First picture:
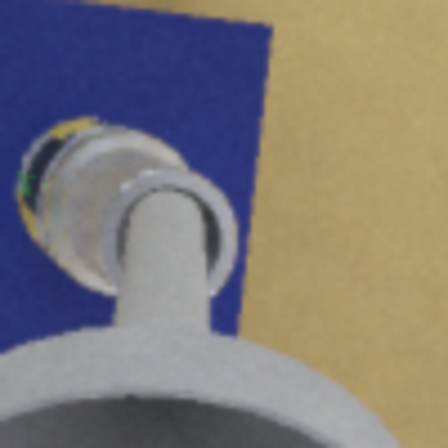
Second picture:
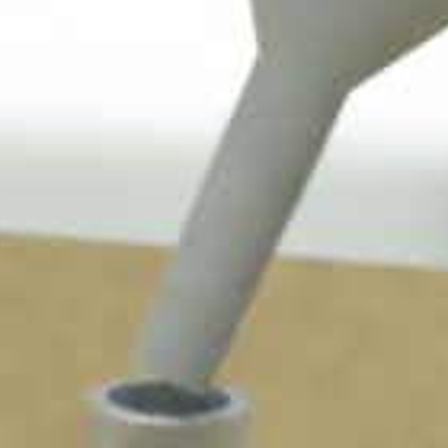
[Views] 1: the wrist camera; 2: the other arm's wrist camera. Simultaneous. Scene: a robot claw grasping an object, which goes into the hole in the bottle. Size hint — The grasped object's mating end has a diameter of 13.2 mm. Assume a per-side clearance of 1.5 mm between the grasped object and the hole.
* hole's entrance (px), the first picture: [169, 242]
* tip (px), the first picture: [166, 224]
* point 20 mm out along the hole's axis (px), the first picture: [202, 263]
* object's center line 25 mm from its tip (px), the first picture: [162, 313]
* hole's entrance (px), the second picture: [169, 397]
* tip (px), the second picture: [166, 379]
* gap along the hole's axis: 3.3 mm
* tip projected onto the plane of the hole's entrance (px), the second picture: [165, 404]
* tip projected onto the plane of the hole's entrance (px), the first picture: [161, 221]
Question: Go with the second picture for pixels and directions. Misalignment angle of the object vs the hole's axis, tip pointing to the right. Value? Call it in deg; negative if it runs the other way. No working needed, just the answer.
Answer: -21
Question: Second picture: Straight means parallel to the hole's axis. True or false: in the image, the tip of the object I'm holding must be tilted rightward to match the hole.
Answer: True
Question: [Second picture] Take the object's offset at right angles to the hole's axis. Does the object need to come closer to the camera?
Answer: No.
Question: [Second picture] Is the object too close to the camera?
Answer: Yes.
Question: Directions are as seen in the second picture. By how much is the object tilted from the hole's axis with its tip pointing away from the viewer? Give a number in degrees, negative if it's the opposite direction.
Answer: -11
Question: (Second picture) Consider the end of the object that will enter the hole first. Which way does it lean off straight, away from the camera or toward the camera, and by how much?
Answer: Toward the camera, 11°
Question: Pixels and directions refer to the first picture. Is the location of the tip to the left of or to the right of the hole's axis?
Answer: left
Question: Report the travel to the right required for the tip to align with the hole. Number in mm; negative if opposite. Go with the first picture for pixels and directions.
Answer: 1.1
